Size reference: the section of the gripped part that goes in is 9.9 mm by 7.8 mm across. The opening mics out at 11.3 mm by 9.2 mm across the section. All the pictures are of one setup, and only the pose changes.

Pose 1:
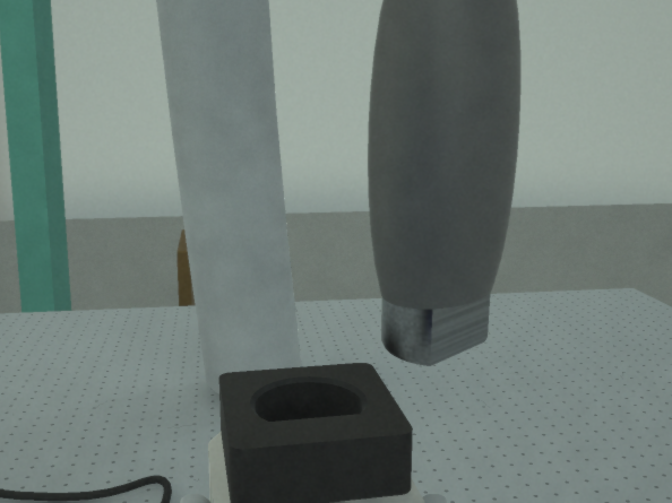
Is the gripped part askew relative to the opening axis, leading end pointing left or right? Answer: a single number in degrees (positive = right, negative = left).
0

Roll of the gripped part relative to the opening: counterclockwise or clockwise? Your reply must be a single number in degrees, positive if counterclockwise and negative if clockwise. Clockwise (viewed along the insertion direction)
+31

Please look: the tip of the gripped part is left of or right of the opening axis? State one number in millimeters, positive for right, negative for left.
+12
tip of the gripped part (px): [435, 344]
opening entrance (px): [308, 400]
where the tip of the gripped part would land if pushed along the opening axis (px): [431, 437]

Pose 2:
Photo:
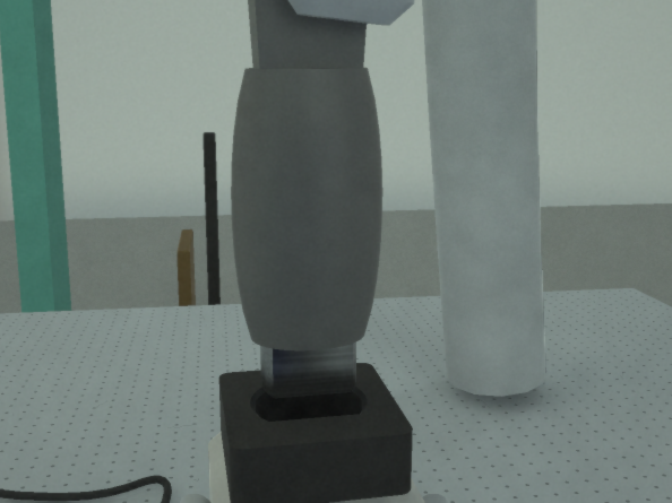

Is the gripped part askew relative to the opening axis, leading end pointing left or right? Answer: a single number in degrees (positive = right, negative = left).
0

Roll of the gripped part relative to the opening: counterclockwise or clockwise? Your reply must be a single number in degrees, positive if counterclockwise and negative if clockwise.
0

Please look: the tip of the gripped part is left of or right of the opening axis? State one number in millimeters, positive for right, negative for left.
0
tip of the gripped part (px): [308, 384]
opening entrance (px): [308, 400]
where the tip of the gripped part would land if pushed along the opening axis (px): [308, 400]

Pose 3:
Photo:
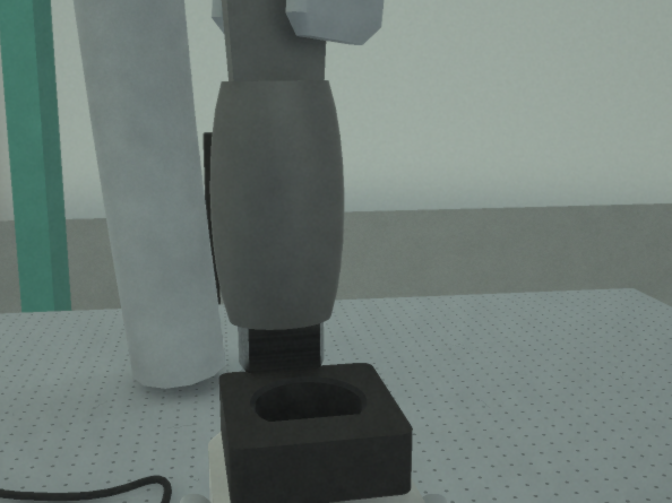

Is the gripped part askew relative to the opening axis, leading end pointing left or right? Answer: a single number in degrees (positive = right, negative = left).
0

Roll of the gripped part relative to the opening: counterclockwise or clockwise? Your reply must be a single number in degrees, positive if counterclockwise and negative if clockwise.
+1

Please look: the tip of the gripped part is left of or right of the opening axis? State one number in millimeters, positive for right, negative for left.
-3
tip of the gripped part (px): [281, 362]
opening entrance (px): [308, 400]
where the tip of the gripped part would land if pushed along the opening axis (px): [281, 365]

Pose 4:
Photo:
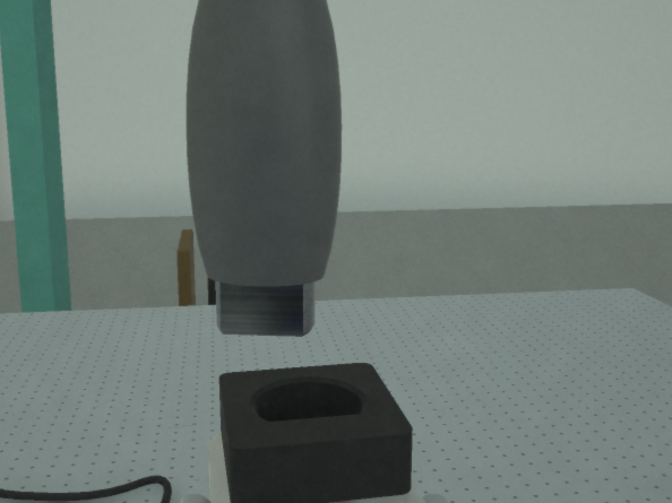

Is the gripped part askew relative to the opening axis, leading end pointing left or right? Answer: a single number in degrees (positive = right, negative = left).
0

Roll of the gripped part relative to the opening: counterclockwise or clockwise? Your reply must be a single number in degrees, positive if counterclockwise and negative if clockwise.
-15

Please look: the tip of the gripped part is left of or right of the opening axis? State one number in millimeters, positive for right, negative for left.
-4
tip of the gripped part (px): [266, 326]
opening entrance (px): [308, 400]
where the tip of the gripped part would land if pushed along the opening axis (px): [267, 403]

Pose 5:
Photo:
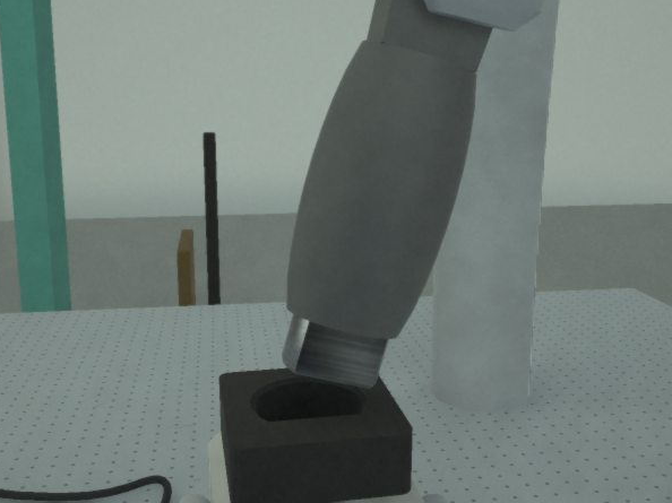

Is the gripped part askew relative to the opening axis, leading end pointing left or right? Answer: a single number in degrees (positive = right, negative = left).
-16

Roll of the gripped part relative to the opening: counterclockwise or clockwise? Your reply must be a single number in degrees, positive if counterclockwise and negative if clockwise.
0

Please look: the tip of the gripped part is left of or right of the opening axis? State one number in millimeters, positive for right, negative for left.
+2
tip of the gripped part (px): [327, 371]
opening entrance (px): [308, 400]
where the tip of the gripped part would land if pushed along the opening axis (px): [327, 409]

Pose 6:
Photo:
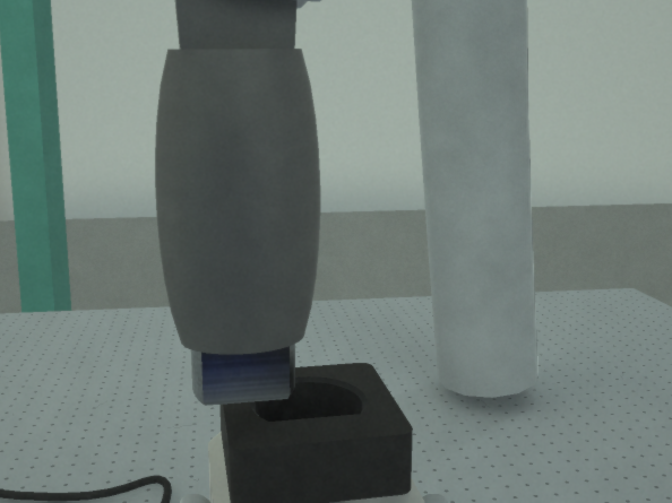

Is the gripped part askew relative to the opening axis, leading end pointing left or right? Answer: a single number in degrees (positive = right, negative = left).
0

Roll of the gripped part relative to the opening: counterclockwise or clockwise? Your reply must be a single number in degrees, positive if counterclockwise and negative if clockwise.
0

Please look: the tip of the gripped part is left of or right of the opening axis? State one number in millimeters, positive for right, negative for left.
-6
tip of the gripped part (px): [244, 390]
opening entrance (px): [308, 400]
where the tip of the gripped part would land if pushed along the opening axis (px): [245, 424]

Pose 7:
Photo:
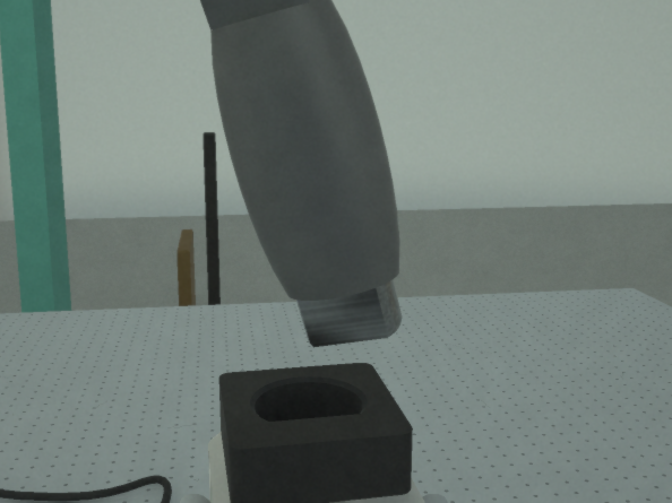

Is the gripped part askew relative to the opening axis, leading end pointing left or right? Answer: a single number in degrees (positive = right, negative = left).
+15

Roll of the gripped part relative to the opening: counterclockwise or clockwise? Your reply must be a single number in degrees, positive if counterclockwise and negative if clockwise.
-26

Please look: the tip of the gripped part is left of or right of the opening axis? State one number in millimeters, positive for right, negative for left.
+5
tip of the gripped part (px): [355, 330]
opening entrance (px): [308, 400]
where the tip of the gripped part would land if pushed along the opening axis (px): [355, 401]

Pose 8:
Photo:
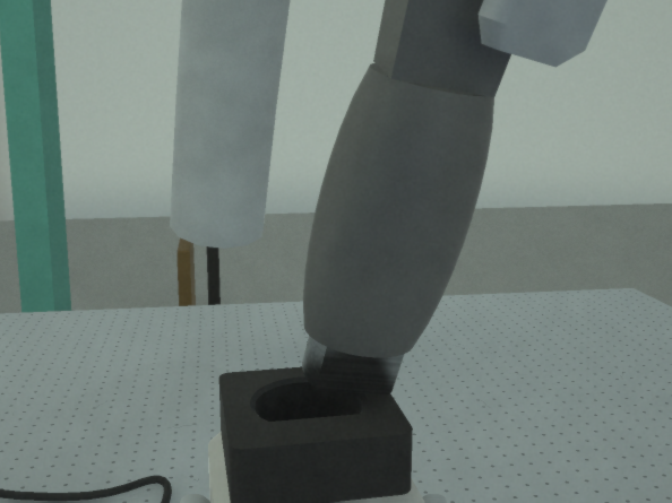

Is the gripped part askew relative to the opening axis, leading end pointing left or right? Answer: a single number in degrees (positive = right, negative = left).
-13

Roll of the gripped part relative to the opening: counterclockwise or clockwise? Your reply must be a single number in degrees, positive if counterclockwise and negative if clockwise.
+2

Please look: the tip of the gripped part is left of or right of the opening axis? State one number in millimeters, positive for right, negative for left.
+4
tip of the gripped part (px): [347, 376]
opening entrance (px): [308, 400]
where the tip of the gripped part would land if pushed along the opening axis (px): [347, 397]
